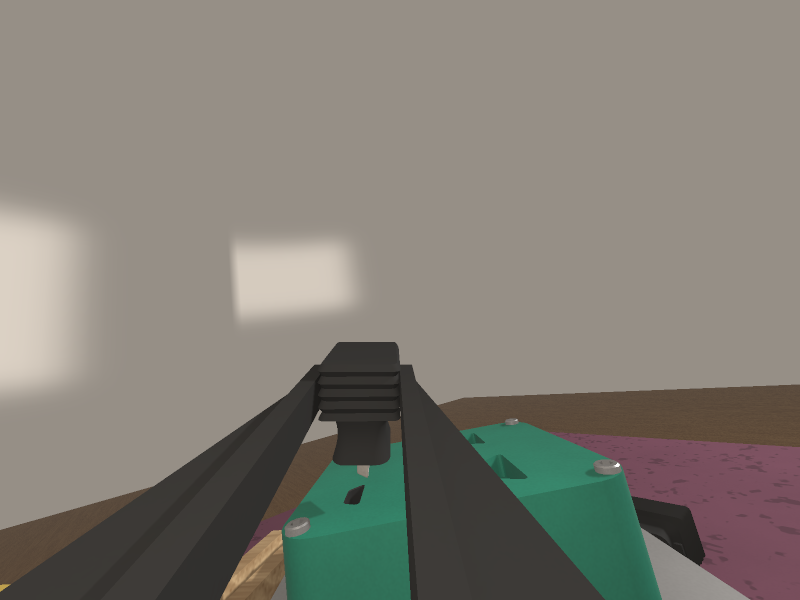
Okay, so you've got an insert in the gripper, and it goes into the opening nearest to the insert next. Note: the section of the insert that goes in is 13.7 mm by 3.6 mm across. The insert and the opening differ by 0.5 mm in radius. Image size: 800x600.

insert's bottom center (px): (364, 464)
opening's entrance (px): (354, 495)
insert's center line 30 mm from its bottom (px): (363, 370)
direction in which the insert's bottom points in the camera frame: [0.00, 1.00, 0.09]
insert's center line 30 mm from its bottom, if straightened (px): (350, 367)
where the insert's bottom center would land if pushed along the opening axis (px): (368, 494)
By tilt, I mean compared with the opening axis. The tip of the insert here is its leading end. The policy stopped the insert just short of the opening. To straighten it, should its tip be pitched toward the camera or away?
Its tip should be pitched toward the camera.
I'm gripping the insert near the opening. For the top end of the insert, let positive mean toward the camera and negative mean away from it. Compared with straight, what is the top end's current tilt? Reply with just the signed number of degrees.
19.0
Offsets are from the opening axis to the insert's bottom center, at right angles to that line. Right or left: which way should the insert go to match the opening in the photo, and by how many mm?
Left, 4.3 mm
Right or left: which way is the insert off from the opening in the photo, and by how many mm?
Right, 4.3 mm
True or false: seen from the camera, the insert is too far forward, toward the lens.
True
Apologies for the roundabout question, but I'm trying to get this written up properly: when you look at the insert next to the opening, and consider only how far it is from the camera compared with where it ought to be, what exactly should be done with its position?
Move it farther from the camera
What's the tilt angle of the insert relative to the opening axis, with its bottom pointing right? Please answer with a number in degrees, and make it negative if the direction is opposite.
-6.6
